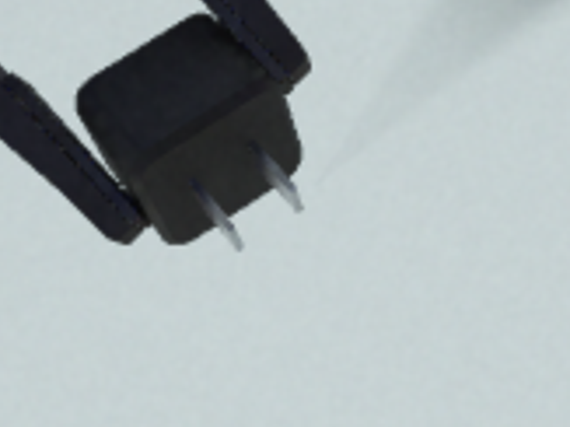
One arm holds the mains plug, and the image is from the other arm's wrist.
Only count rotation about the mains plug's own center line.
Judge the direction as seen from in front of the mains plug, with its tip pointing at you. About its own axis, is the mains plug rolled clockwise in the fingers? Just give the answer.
yes
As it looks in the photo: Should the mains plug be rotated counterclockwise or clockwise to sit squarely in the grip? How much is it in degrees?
counterclockwise, 15°
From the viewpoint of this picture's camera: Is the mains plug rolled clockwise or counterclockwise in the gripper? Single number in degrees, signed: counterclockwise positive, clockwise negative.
-15
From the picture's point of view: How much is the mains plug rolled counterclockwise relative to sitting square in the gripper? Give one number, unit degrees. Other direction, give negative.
-15
